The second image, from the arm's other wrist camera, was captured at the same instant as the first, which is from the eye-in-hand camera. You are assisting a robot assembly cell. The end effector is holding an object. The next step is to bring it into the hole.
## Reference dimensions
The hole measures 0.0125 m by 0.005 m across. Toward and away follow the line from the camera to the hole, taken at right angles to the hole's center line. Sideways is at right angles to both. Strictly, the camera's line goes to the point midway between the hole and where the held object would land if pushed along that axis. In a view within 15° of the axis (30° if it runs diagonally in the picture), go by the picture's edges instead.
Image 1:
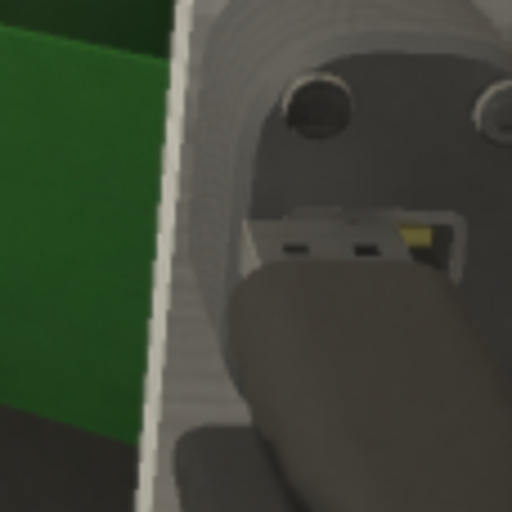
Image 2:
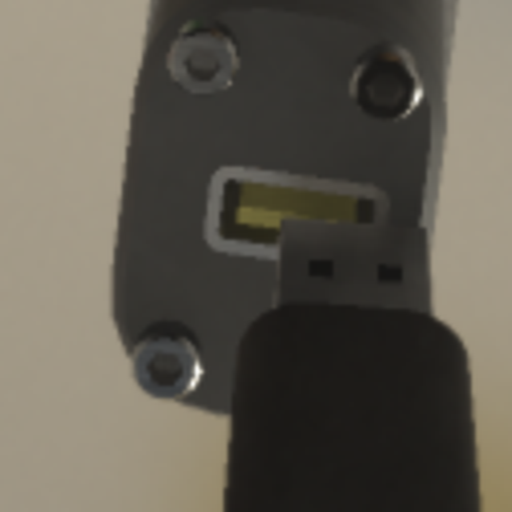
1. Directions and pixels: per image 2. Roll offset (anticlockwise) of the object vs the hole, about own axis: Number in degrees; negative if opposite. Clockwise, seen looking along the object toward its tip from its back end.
2
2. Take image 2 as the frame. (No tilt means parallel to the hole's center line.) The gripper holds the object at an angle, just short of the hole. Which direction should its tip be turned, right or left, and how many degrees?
Right, 2 degrees
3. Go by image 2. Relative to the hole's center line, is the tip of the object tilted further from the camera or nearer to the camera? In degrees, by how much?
Nearer, 1°
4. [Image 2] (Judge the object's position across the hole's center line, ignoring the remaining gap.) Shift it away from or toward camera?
Toward
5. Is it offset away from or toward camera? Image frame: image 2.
Away
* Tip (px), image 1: [317, 245]
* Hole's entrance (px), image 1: [372, 250]
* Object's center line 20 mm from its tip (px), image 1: [365, 366]
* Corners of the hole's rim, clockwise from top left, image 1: [296, 218], [454, 224], [447, 281], [291, 275]
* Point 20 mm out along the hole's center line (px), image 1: [439, 376]
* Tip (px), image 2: [352, 247]
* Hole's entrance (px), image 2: [296, 218]
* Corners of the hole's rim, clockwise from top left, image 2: [224, 177], [376, 199], [369, 259], [217, 237]
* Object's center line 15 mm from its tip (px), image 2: [352, 393]
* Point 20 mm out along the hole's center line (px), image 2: [276, 407]
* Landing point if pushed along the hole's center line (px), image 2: [353, 236]
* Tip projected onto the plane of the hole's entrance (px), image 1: [313, 238]
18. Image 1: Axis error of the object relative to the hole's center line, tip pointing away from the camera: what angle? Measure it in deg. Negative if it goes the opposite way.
2
